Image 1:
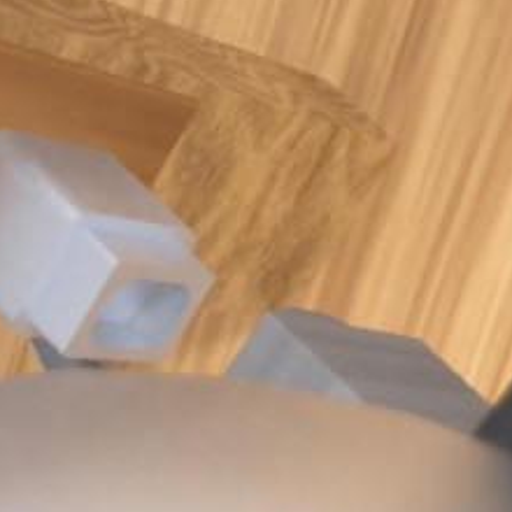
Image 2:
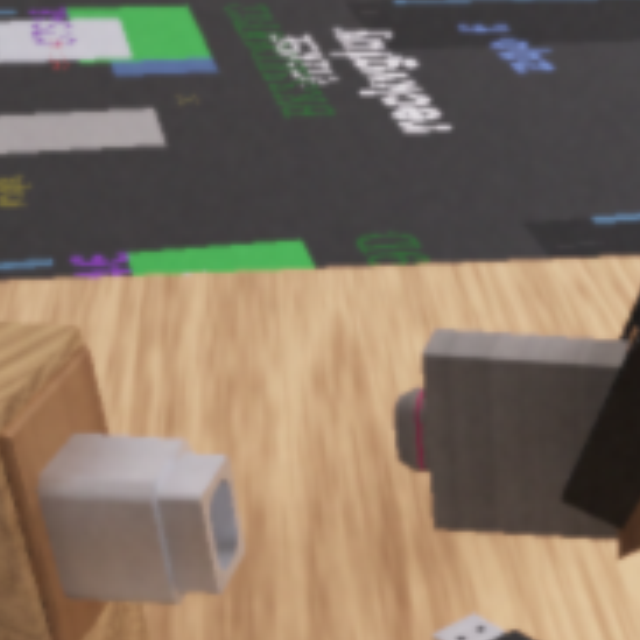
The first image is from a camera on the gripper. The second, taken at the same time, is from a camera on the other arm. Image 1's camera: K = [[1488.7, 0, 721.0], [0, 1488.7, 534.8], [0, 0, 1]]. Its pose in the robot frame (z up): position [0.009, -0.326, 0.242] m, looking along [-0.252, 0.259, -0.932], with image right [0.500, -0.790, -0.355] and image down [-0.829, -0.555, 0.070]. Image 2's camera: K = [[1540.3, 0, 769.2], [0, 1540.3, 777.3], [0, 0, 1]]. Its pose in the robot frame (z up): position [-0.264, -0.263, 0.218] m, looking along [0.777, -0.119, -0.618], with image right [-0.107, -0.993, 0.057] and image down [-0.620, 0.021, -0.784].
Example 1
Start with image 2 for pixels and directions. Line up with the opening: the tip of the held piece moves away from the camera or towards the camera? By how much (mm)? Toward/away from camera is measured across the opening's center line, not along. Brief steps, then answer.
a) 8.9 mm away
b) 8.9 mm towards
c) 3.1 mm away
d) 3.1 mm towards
Image 2: leading end at (400, 428), opening at (224, 525)
Image 1: leading end at (287, 336), opening at (141, 314)
Let g be the gap along the axis, d the offset away from image 2's camera, and s the offset downward in image 2
s ≈ -16.3 mm
In image 2 it looks 25.7 mm out along the axis: 0.95 g + 0.32 d + 0.01 s = 25.7
In image 1 it looks -9.2 mm across the axis (down is positive): -1.0 d + 0.02 s = -9.2
Solving: g = 24.2 mm, d = 8.9 mm
So: b
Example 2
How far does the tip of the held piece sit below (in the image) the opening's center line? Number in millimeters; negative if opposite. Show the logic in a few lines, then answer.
Leading end at (400, 428), opening at (224, 525)
Gap along the axis ≈ 24.4 mm
Pushed straight in, it lands at (243, 418)
Its miss has a component of 107.5 px up in the image
Scale that way ≈ 6.61 px/mm
Offset = 107.5 / 6.61 = 16.3 mm
So: -16.3
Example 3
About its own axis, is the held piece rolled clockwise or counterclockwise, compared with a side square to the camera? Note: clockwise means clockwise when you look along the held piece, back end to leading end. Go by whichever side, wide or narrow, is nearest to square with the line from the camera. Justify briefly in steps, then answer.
Across its leading end, its midline runs from (397, 398) to (402, 457)
Square to the camera, that would run from (400, 396) to (399, 460)
So it's rolled about 23° counterclockwise
So: counterclockwise
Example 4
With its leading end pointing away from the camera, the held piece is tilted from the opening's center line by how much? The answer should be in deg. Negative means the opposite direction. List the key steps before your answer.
If it were straight, the held piece would be seen about 77° from end-on
It's seen about 77° from end-on
Its back end leans 77 - 77 = 0°
So: 0
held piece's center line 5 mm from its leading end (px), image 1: (318, 365)
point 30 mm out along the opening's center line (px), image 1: (306, 476)
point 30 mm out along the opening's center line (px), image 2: (421, 537)
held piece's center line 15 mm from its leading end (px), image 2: (496, 434)
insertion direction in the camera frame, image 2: [-1.00, -0.06, -0.02]
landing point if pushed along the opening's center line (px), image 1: (143, 198)
